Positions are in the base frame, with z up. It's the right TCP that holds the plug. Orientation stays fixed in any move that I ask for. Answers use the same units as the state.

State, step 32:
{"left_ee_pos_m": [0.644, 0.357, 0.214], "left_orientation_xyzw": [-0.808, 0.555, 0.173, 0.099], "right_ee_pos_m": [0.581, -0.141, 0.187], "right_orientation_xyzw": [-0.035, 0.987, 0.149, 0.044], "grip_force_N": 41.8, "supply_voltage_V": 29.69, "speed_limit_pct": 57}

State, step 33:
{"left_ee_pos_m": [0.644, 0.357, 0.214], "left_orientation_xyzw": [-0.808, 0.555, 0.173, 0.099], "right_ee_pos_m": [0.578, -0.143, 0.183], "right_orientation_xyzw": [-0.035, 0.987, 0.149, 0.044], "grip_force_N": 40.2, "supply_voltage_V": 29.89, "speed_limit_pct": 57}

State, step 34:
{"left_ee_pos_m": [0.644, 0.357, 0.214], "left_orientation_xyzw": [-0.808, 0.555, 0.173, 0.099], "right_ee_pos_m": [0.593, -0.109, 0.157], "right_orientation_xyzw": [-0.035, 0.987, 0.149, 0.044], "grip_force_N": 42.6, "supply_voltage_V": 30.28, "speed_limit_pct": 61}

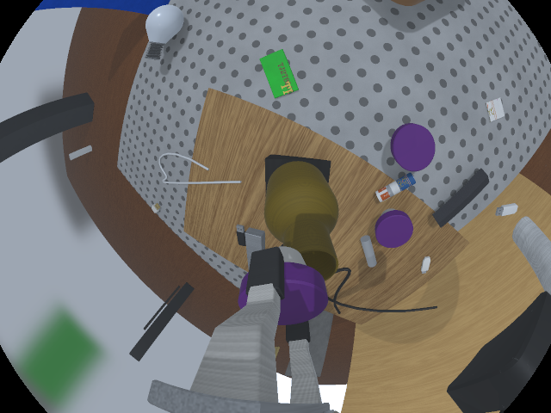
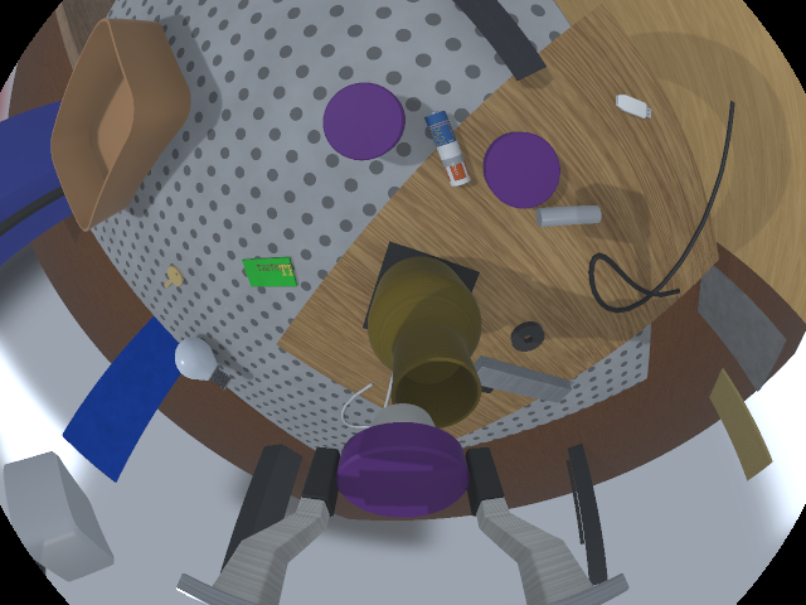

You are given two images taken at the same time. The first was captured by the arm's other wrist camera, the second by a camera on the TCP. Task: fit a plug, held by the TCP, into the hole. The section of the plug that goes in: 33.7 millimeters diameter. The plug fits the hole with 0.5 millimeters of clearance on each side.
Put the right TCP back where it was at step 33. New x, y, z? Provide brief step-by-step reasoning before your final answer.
Now at [0.593, -0.109, 0.157]
Move by [-0.015, -0.034, 0.026]
x: 0.593 - 0.015 = 0.578
y: -0.109 - 0.034 = -0.143
z: 0.157 + 0.026 = 0.183
So: [0.578, -0.143, 0.183]
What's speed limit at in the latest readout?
61%
